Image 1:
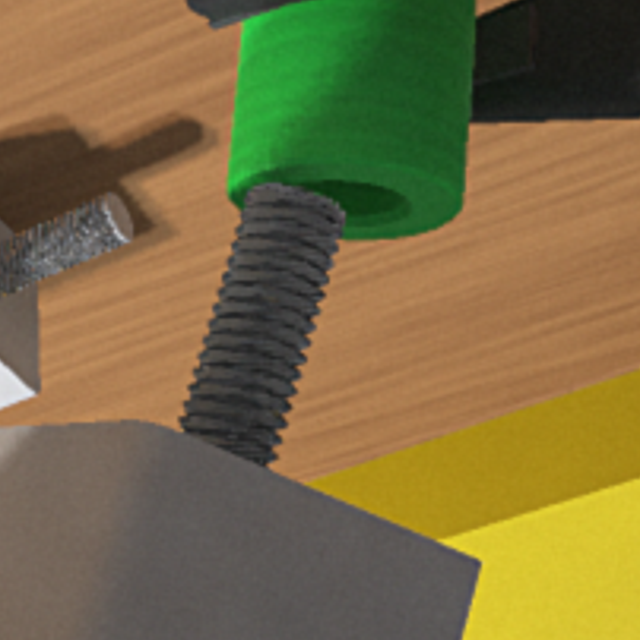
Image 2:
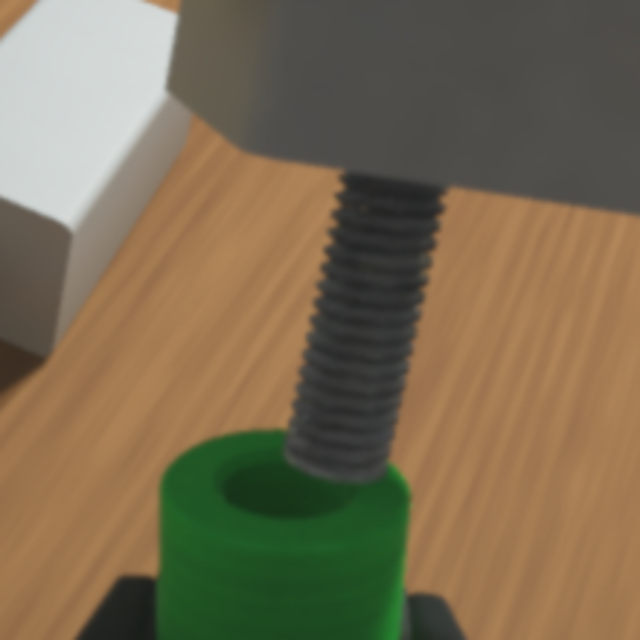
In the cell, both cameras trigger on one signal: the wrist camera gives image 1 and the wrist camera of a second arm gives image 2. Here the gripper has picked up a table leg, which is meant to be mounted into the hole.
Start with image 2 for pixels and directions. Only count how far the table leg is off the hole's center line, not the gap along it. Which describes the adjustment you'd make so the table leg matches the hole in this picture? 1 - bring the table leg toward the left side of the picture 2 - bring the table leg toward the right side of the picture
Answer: 1
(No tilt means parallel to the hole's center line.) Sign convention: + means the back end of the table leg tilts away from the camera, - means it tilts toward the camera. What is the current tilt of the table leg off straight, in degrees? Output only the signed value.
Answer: +7
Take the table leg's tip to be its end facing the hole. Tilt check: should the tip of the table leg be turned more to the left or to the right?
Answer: right
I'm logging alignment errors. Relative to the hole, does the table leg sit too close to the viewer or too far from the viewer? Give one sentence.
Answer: It sits too far from the viewer.
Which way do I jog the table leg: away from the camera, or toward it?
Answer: toward
